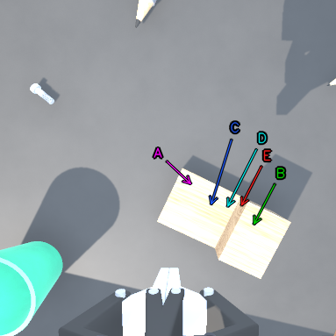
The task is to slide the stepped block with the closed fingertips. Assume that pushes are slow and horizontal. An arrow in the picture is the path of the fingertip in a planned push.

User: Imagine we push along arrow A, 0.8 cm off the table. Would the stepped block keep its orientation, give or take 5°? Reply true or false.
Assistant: true
